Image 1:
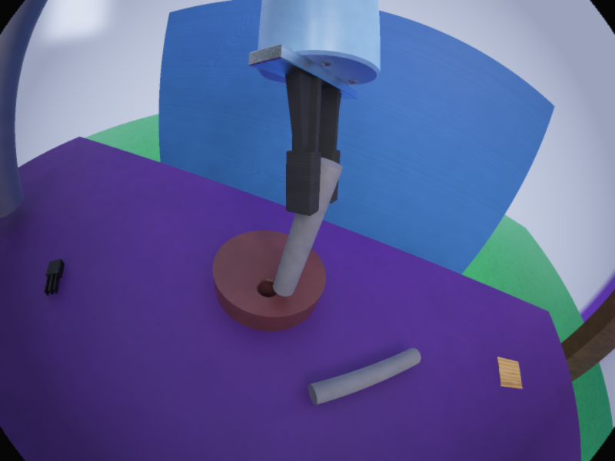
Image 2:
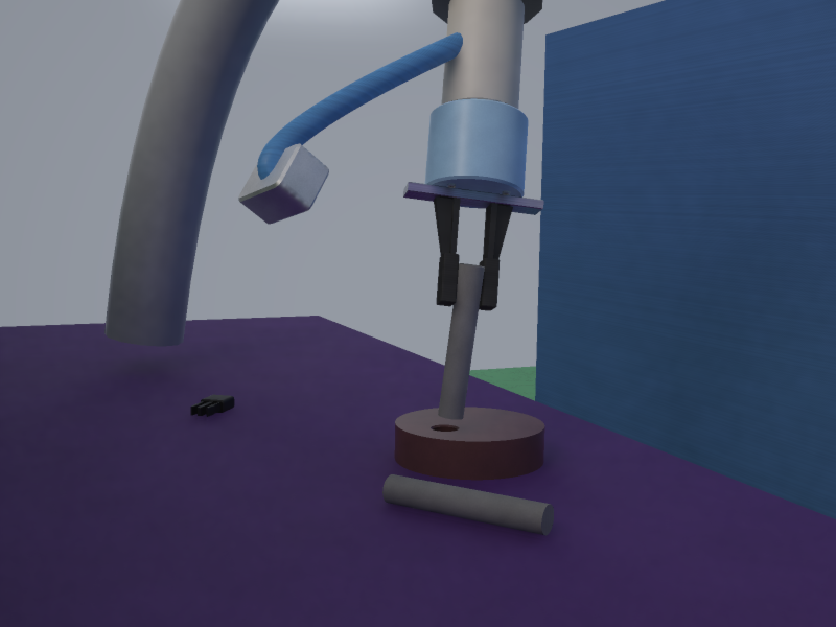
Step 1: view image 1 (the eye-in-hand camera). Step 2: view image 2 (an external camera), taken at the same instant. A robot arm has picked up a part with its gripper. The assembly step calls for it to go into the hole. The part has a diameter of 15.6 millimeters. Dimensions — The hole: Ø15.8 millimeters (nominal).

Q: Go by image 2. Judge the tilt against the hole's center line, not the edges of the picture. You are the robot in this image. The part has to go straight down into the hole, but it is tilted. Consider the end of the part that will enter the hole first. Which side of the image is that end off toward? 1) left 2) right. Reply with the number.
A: 1
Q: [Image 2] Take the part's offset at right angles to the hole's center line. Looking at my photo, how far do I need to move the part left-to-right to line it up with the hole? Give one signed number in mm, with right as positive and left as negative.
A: -3.3 mm
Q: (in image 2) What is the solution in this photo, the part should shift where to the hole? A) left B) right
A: A
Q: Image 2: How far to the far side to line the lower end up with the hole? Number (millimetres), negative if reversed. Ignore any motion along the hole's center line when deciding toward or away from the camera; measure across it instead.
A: 12.0
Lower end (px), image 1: (283, 288)
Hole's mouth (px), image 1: (268, 287)
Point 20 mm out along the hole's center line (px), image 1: (270, 270)
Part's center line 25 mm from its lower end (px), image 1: (292, 262)
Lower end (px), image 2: (450, 416)
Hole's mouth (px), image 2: (445, 428)
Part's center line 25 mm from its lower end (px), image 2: (456, 376)
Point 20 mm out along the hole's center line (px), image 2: (445, 396)
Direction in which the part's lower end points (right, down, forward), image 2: [-0.13, 0.98, 0.12]
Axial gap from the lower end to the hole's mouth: 10.3 mm
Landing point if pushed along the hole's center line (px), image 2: (450, 432)
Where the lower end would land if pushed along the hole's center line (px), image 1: (281, 296)
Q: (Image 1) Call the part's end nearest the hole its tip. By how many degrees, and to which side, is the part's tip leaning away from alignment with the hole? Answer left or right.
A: 4 degrees, left
